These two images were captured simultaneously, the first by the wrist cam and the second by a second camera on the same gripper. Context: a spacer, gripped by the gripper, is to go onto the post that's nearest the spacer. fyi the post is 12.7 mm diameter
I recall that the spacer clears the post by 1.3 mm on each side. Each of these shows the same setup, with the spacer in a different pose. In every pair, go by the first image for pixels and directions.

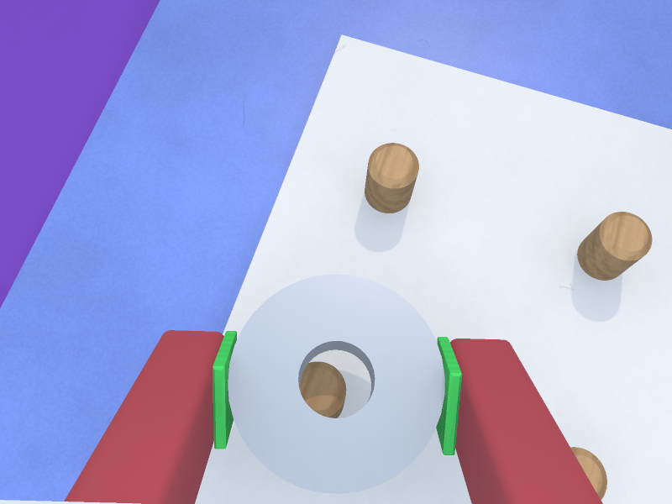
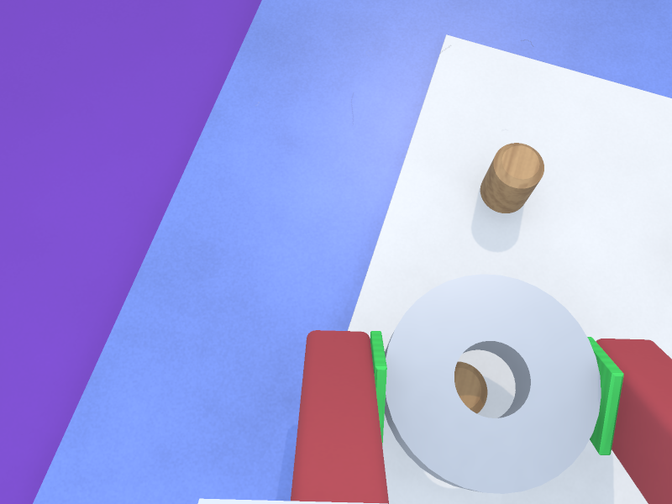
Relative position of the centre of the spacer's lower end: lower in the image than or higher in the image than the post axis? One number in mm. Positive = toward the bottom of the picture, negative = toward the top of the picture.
-0.5
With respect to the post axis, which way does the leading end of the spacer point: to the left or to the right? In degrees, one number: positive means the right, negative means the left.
0
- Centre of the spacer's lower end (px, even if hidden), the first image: [335, 385]
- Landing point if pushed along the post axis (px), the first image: [335, 386]
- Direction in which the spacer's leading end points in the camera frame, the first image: [-0.01, 0.29, 0.96]

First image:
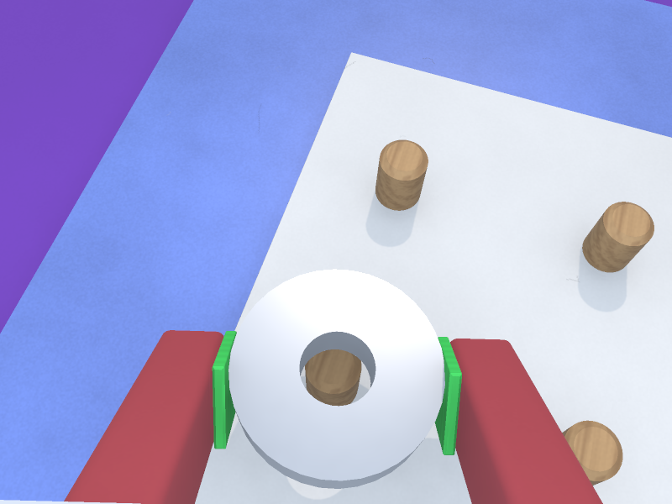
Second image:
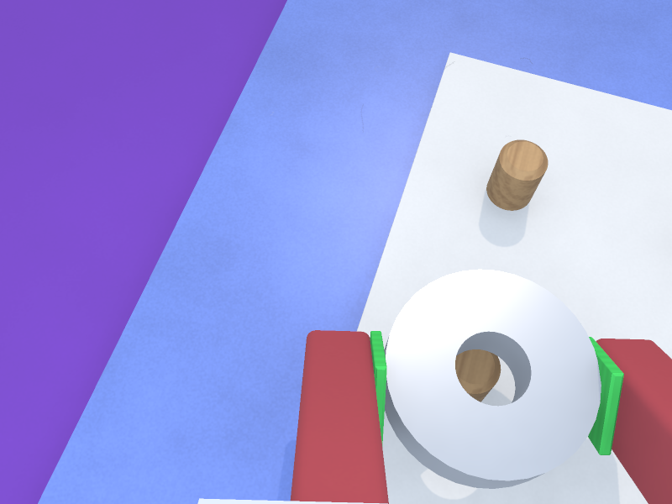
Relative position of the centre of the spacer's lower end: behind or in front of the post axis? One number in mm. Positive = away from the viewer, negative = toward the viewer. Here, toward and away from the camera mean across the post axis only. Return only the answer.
-5.1
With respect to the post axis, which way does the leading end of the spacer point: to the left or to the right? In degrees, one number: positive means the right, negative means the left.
-1
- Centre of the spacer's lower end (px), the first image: [335, 383]
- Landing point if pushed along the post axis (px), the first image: [334, 386]
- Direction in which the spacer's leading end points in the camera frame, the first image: [-0.04, 0.44, 0.90]

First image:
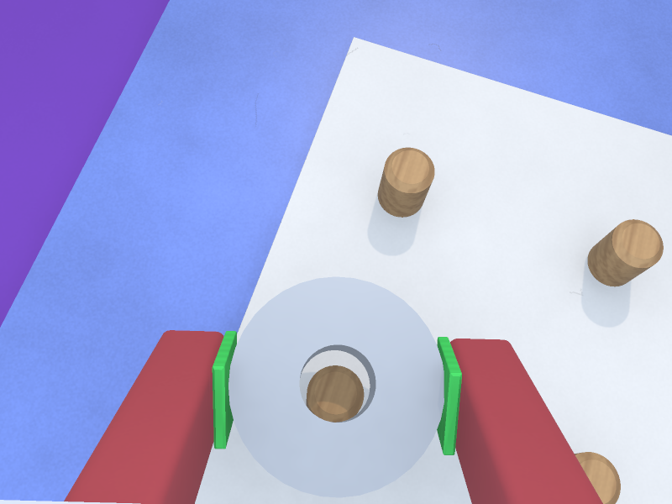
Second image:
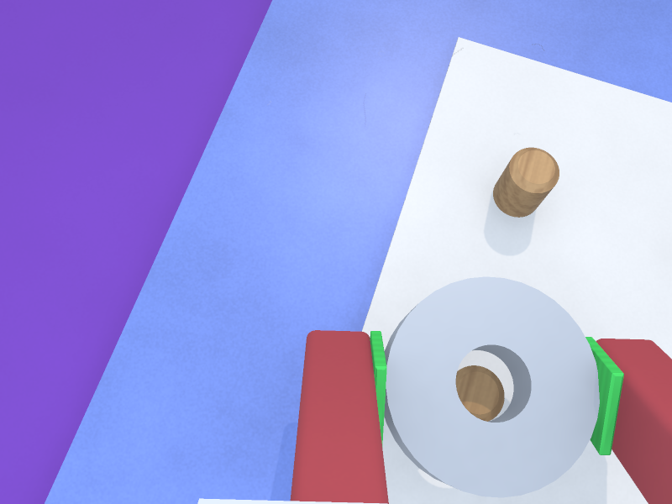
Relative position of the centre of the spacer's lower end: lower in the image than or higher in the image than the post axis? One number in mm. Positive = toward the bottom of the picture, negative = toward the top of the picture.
-1.1
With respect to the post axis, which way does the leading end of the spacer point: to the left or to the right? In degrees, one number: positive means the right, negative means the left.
0
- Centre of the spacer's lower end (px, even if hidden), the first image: [334, 385]
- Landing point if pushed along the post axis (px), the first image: [334, 387]
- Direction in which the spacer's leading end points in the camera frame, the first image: [-0.06, 0.23, 0.97]

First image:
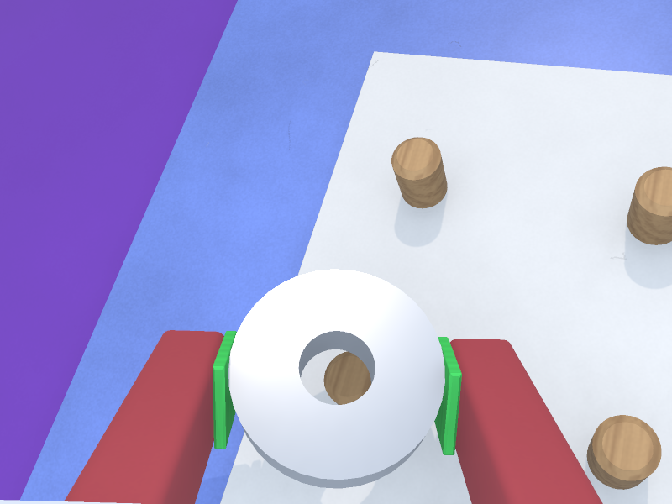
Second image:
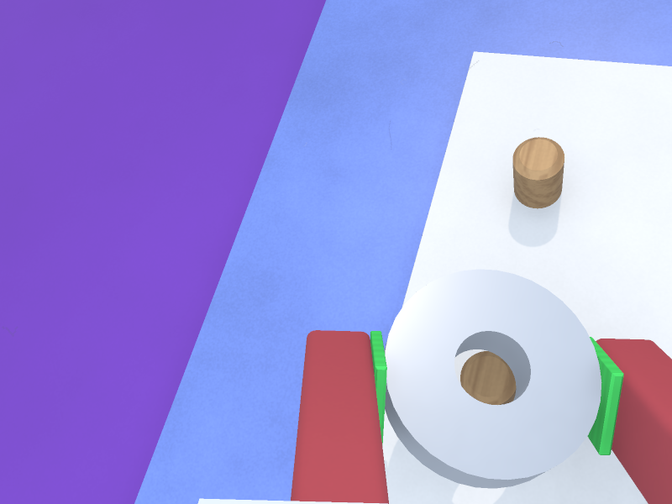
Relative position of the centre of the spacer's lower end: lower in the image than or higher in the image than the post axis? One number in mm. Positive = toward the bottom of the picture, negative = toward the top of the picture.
3.0
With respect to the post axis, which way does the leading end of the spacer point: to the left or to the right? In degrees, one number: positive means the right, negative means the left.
-15
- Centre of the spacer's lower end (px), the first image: [335, 383]
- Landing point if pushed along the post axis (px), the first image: [342, 389]
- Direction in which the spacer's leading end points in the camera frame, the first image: [-0.02, 0.45, 0.89]

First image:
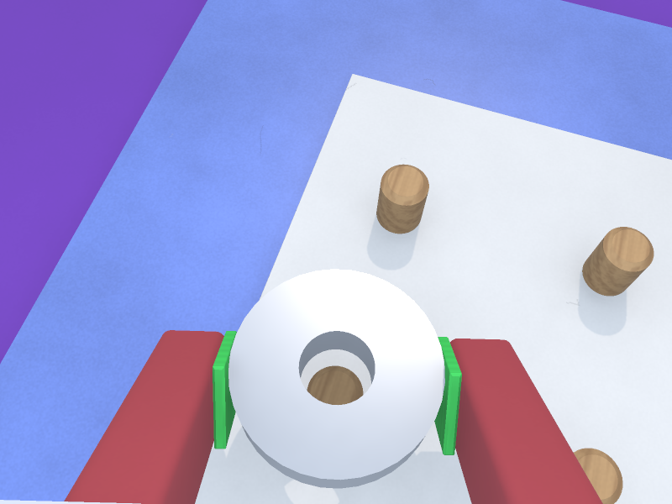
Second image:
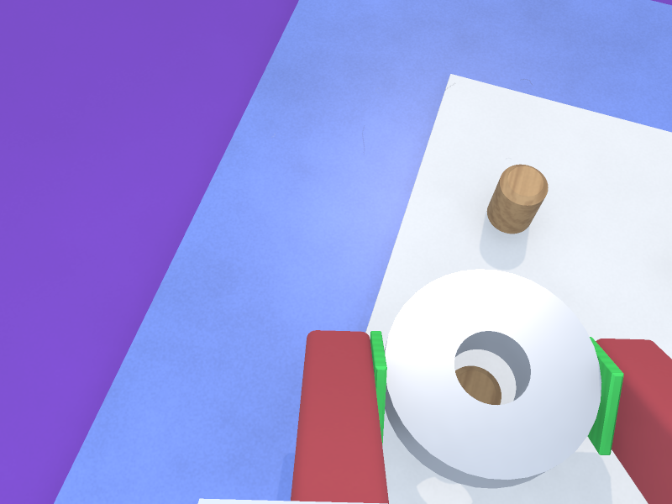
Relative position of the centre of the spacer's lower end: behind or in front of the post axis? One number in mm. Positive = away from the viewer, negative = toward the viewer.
0.0
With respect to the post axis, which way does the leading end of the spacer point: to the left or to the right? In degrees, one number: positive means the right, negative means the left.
0
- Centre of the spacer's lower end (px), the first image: [335, 383]
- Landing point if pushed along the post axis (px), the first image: [335, 390]
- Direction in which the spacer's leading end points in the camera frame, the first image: [-0.02, 0.45, 0.89]

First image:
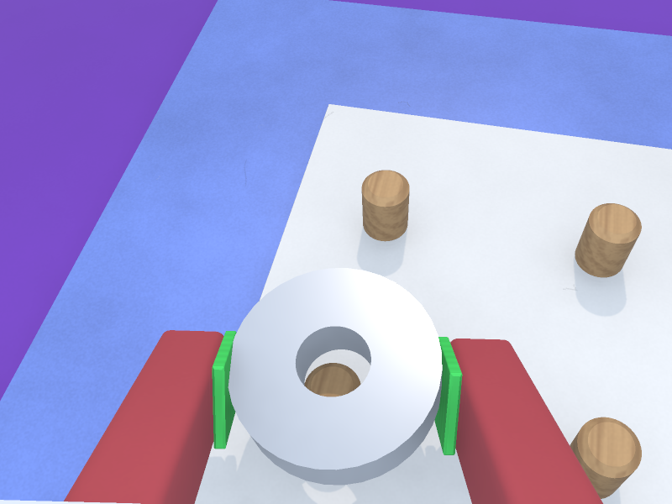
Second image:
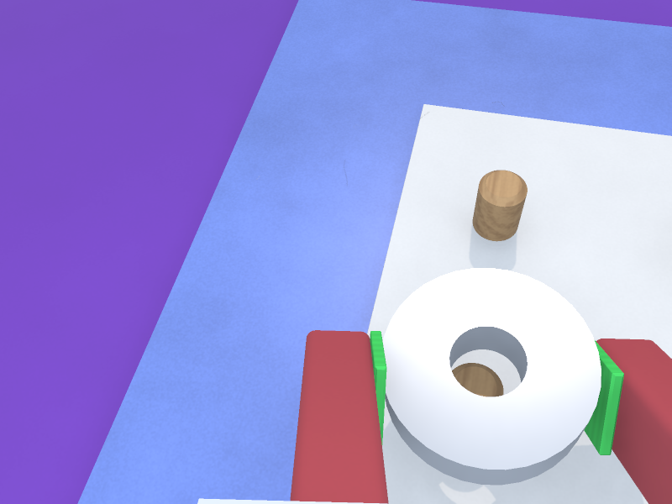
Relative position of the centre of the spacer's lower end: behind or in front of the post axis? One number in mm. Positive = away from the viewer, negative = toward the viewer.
-0.2
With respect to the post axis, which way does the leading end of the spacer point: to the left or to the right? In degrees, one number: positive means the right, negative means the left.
4
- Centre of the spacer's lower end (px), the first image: [339, 382]
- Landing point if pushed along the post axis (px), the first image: [340, 385]
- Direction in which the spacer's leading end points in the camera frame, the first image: [0.12, 0.53, 0.84]
